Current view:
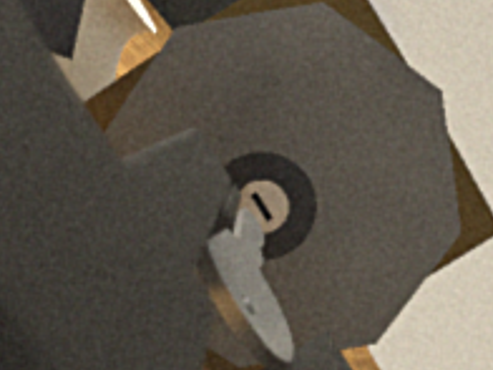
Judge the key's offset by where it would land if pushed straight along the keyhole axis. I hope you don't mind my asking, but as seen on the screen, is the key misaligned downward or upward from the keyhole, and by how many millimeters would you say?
Upward, 3 mm
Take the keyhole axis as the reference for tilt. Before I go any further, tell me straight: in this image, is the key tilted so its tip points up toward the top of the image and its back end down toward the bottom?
Yes
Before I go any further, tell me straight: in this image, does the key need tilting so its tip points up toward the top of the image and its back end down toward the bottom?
No
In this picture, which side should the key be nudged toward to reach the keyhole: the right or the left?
It should be nudged toward the right.
